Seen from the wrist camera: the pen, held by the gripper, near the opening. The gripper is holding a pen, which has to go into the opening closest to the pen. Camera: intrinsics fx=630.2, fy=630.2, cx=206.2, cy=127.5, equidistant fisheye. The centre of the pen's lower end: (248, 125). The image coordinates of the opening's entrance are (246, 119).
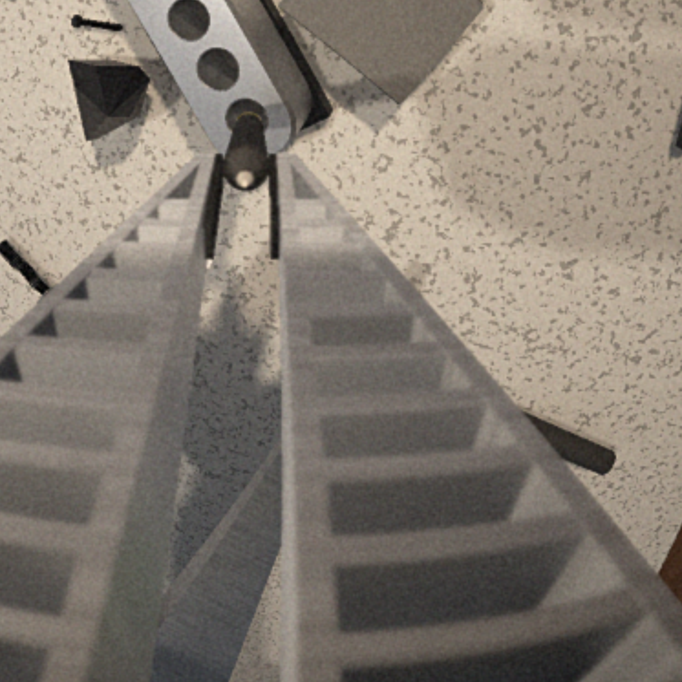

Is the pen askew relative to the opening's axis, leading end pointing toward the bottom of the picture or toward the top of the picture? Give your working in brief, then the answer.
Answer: Leading end at (248, 125)
50 mm back along its center line: (247, 146)
If it were straight, that would be at (184, 198)
The difference has a component of 54.2 px toward the top of the picture
At about 4.3 px/mm, that's 54.2 / 4.3 = 12.6 mm
Its rear end leans asin(12.6 / 50) = 15° that way, so its leading end points toward the bottom of the picture
Answer: Down
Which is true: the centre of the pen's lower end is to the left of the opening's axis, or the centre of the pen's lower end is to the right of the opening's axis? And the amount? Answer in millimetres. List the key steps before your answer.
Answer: Leading end at (248, 125), opening at (246, 119)
Gap along the axis ≈ 13.0 mm
Pushed straight in, it lands at (260, 111)
Its miss has a component of 13.9 px right
Scale that way ≈ 3.15 px/mm
Offset = 13.9 / 3.15 = 4.4 mm
Answer: 4.4 mm right
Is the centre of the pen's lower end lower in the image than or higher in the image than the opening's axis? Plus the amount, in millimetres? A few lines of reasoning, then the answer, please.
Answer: Leading end at (248, 125), opening at (246, 119)
Gap along the axis ≈ 13.0 mm
Pushed straight in, it lands at (260, 111)
Its miss has a component of 9.9 px toward the top of the picture
Scale that way ≈ 3.08 px/mm
Offset = 9.9 / 3.08 = 3.2 mm
Answer: 3.2 mm higher
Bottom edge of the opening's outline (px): (246, 139)
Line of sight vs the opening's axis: 25 degrees
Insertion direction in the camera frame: [0.34, -0.32, 0.88]
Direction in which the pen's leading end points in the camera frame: [0.07, -0.09, 0.99]
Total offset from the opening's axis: 5.5 mm
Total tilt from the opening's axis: 21 degrees
